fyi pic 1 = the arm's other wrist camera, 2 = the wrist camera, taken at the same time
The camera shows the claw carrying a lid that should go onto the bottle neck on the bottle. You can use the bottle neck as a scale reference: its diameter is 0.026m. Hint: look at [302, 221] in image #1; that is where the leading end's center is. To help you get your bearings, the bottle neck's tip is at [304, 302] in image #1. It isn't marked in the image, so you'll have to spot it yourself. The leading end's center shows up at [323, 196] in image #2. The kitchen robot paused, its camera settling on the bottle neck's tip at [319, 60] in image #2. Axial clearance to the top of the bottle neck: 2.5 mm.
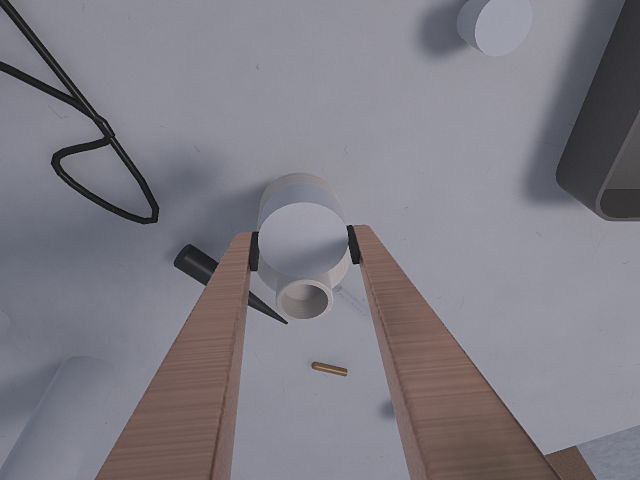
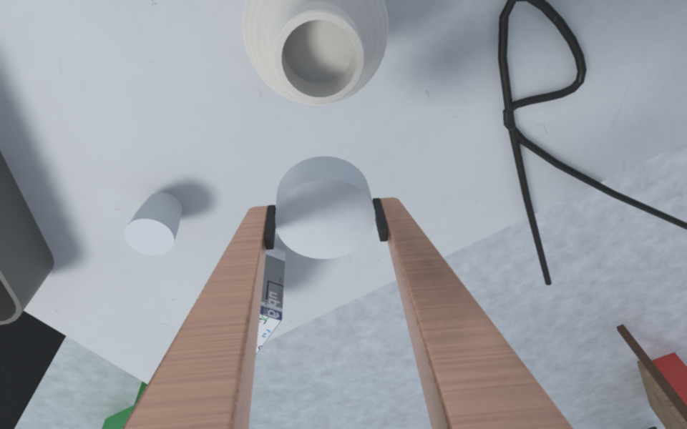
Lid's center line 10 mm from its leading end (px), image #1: [303, 236]
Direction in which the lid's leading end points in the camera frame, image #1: [-0.06, -0.55, 0.83]
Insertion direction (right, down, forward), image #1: [-0.07, -0.57, 0.82]
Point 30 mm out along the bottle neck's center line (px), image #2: [324, 98]
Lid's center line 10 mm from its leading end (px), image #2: [325, 214]
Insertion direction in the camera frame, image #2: [-0.08, -0.58, 0.81]
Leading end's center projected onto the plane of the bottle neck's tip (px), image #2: [323, 192]
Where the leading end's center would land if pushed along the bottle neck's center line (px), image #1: [302, 218]
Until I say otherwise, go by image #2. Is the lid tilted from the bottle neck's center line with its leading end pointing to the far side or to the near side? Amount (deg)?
Near side, 1.0°
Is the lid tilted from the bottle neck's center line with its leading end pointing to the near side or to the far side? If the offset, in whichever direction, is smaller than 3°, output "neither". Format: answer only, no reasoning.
neither
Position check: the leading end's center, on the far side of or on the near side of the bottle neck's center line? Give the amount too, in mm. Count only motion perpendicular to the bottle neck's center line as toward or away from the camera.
Far side, 44.0 mm
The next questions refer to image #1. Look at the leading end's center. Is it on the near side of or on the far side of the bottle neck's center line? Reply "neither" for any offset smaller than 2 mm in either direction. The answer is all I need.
Near side
